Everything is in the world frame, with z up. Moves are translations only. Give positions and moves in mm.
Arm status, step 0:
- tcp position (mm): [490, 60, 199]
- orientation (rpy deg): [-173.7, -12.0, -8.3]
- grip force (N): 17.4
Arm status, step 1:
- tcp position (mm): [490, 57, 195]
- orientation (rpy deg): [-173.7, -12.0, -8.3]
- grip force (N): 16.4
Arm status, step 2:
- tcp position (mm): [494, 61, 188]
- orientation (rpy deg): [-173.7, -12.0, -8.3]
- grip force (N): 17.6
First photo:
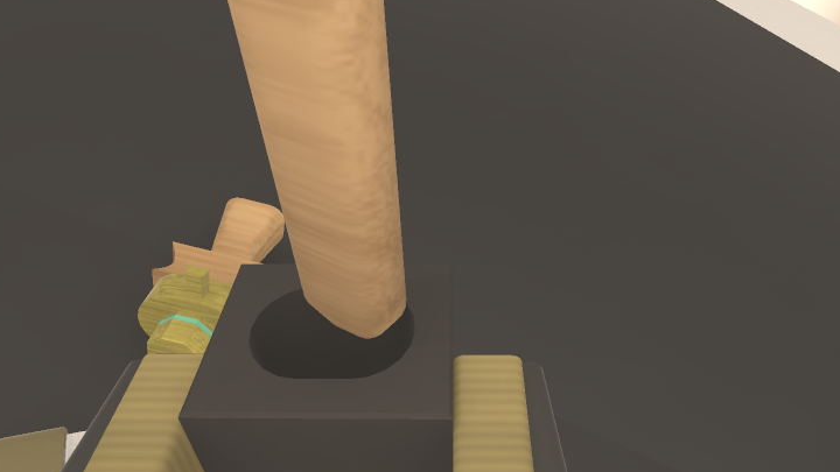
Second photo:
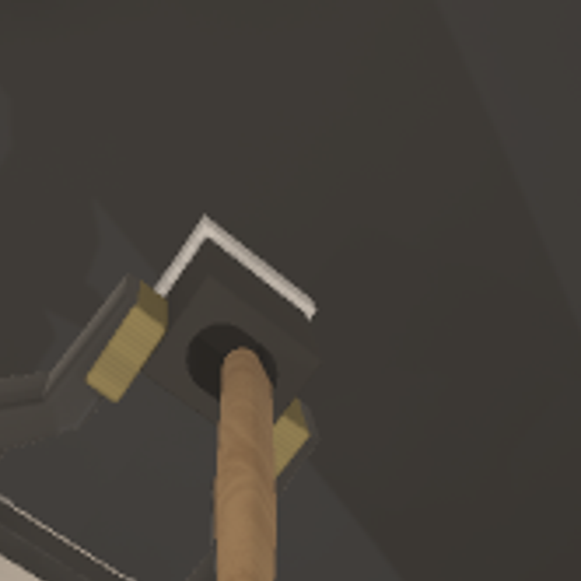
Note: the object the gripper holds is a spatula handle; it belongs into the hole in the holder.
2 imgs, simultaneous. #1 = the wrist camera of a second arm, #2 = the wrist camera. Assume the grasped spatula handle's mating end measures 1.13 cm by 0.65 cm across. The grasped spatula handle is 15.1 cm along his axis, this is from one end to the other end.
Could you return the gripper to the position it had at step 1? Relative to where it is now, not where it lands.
[-4, -4, 7]
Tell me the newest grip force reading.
17.6 N
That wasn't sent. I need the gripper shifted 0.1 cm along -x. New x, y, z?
[493, 61, 188]
